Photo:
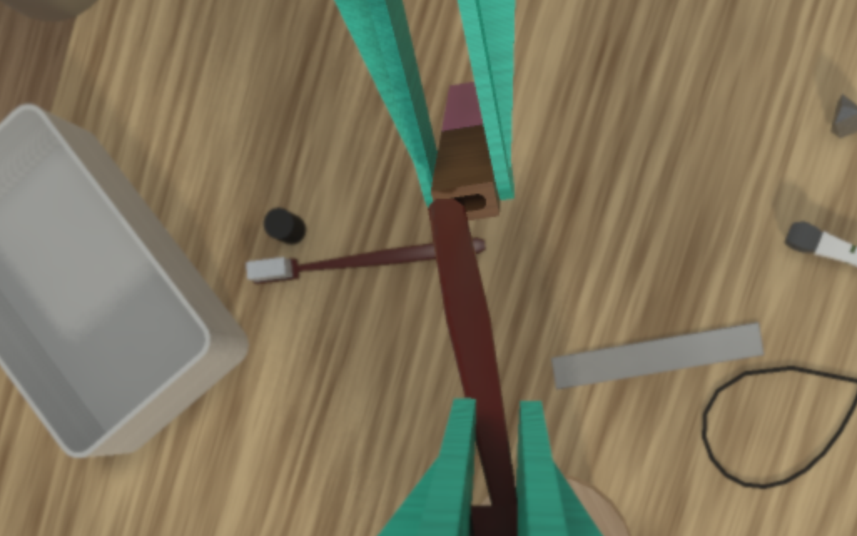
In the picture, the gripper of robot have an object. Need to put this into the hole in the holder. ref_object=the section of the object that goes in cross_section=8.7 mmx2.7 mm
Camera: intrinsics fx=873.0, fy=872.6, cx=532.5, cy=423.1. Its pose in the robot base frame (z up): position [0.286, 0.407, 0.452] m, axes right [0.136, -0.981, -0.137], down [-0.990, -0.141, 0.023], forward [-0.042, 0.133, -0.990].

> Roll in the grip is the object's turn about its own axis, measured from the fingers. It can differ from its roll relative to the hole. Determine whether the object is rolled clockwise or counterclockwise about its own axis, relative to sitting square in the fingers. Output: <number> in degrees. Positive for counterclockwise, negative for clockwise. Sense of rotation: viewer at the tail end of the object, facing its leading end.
-4

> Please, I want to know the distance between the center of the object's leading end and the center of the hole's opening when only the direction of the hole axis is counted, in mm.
3.5 mm

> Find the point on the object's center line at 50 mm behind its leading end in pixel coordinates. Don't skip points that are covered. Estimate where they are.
[467, 315]

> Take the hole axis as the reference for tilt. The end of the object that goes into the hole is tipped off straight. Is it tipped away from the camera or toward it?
away

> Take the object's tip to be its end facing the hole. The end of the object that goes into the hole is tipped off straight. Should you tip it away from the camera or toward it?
toward

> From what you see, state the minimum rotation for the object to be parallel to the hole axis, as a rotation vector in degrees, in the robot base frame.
[-7, -1, -6]

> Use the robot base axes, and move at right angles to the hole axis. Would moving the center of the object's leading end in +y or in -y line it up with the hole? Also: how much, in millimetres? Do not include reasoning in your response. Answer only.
-y, 4.4 mm

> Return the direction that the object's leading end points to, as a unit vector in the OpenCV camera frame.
[-0.16, -0.63, 0.76]

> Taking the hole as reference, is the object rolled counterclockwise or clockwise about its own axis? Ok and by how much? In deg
Clockwise, 17 deg

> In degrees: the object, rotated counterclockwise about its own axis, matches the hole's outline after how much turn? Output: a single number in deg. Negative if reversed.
17

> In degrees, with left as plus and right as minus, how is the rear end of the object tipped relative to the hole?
-9°

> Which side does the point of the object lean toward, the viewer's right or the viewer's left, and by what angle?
The viewer's left, 9°

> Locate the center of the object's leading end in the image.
[445, 201]

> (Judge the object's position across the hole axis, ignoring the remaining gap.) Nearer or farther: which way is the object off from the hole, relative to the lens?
Nearer

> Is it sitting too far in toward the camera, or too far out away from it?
Too far in toward the camera

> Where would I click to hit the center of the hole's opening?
[465, 203]

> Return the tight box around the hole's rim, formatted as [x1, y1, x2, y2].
[444, 193, 486, 213]

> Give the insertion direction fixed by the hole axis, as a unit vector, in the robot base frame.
[0.61, 0.20, -0.76]

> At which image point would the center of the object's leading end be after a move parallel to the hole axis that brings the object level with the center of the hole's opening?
[446, 195]
